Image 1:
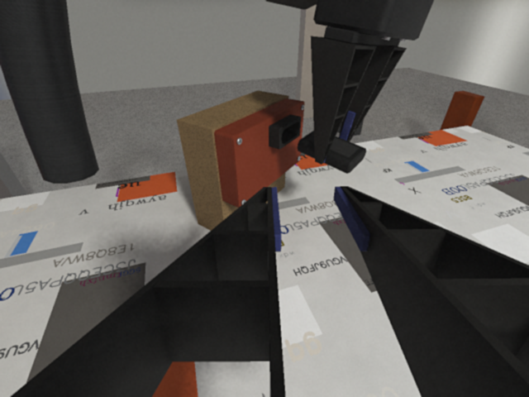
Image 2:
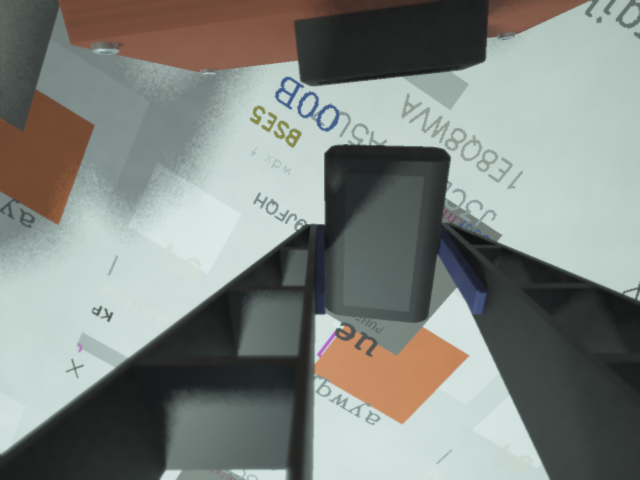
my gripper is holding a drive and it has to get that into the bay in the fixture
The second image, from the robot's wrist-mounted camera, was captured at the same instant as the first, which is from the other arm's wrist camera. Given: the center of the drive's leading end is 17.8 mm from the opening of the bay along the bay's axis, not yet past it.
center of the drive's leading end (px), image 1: (306, 139)
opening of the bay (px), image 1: (290, 132)
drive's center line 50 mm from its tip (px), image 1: (355, 160)
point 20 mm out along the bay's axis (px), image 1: (309, 137)
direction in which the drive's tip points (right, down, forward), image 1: [-0.76, -0.46, 0.46]
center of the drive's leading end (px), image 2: (386, 149)
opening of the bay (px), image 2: (387, 76)
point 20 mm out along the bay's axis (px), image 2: (390, 159)
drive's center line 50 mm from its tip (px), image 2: (376, 304)
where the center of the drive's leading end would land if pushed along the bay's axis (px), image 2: (383, 77)
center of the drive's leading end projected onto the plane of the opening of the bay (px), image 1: (290, 135)

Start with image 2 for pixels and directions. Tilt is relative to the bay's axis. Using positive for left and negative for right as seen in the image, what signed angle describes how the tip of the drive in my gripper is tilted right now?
-6°

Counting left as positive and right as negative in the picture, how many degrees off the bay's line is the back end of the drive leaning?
6°

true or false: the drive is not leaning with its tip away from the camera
true

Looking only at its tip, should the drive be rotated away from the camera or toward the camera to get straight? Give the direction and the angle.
Away from the camera, 6°

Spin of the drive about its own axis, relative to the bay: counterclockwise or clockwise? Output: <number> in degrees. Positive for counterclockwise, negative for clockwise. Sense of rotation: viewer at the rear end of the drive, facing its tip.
+5

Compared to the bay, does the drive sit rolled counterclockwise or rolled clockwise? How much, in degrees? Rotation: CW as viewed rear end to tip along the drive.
counterclockwise, 5°

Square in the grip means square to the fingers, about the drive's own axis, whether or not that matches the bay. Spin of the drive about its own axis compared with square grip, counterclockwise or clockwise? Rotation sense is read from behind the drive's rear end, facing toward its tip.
counterclockwise

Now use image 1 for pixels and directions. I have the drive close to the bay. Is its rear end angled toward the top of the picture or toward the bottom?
Bottom
